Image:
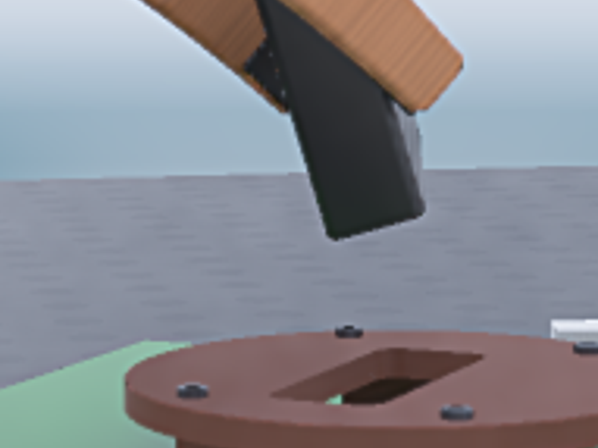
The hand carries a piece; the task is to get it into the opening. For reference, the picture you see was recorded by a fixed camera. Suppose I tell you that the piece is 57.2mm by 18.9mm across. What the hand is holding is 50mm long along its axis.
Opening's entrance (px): (381, 375)
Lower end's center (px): (376, 186)
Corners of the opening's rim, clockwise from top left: (260, 397), (385, 346), (493, 354), (377, 407)
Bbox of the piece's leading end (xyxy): [331, 134, 423, 242]
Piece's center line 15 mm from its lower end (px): (354, 114)
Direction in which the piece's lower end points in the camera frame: [0.29, 0.90, 0.33]
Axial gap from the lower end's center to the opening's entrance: 36.8 mm
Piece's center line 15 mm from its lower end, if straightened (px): (376, 108)
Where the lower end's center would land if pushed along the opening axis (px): (375, 373)

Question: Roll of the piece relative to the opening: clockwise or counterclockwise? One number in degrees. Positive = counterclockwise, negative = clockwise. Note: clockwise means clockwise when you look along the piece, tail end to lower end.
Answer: 21

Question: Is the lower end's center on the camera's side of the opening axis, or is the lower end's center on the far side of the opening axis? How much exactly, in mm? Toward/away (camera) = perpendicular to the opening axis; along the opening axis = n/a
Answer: Unclear from this view: somewhere between 11.0 mm to the camera's side and 4.0 mm to the far side. A closer look or another angle would help.

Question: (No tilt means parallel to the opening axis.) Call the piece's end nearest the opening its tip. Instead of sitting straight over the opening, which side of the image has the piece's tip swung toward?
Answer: Right

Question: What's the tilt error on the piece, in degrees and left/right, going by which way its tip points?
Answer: 16° right

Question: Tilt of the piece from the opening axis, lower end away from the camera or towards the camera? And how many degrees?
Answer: 10° away

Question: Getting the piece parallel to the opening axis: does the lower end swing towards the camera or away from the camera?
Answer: Towards

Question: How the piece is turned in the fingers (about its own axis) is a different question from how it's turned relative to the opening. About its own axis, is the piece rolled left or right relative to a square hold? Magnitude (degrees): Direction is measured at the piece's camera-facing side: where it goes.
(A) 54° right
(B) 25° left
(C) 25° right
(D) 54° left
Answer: B
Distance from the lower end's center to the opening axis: 2.0 mm
